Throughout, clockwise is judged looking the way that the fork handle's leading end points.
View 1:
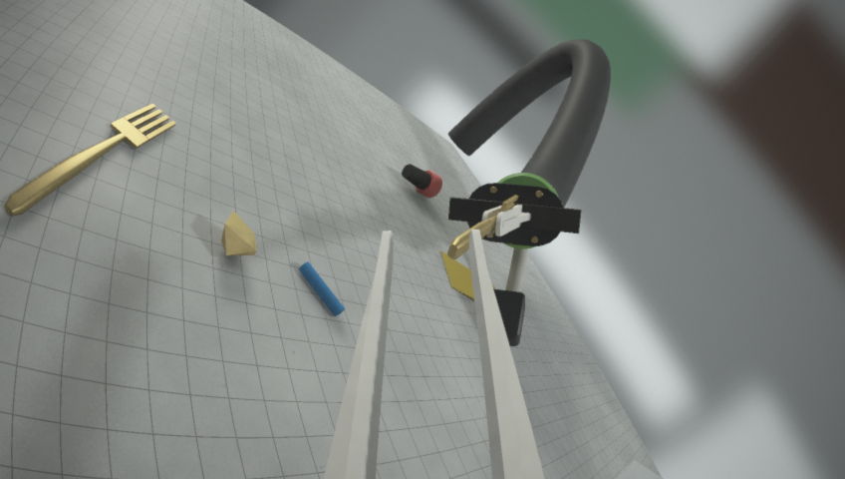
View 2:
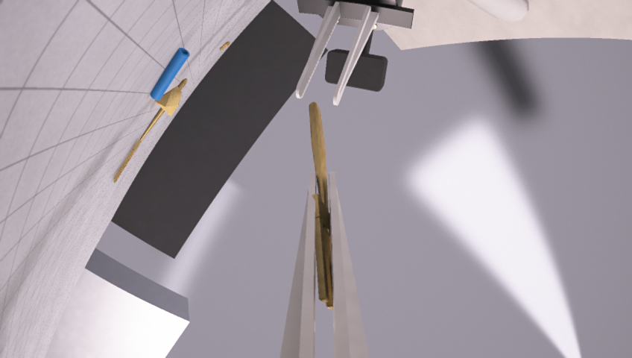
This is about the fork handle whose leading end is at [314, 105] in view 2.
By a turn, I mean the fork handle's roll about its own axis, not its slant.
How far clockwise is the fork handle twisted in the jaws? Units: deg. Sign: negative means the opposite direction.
-21.1
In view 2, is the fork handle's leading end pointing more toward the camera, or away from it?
Away
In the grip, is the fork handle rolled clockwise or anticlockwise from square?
Anticlockwise
